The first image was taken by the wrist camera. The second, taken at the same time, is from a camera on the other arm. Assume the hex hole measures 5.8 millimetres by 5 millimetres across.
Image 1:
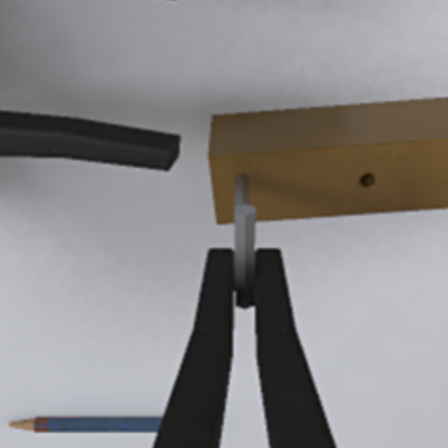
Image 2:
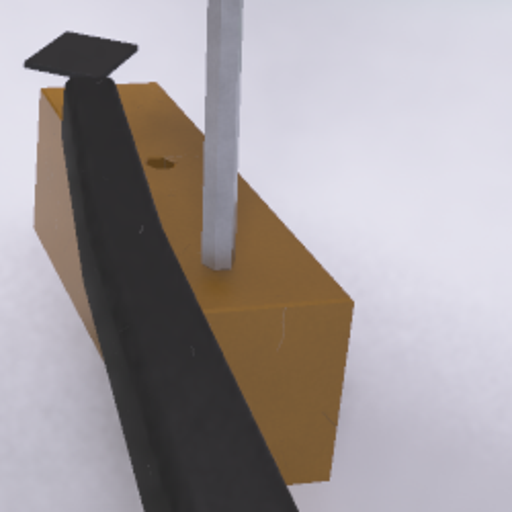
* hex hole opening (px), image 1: (368, 180)
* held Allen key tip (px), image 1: (241, 179)
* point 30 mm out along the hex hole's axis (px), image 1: (383, 229)
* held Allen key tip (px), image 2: (218, 264)
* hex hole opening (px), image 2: (160, 162)
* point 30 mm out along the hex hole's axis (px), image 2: (172, 14)
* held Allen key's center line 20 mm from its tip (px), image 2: (221, 150)
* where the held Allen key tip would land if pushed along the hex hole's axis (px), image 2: (217, 274)
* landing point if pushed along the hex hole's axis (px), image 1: (241, 176)

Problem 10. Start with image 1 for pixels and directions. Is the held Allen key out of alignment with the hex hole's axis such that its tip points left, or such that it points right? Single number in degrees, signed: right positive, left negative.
-1

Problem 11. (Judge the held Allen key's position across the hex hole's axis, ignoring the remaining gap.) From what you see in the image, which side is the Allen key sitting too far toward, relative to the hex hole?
The left

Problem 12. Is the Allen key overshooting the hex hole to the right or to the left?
left

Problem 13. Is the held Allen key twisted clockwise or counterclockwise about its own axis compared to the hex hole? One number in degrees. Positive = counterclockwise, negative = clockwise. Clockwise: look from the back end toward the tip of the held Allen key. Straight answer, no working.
-5

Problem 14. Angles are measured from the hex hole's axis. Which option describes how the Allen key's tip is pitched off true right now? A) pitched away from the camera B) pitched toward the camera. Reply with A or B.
A

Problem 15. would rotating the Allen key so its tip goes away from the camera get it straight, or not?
no

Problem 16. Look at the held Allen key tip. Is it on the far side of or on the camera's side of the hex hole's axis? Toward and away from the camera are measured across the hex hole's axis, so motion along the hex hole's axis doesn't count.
camera's side

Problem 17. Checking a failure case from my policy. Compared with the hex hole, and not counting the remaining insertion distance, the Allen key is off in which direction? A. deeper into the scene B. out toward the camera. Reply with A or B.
B
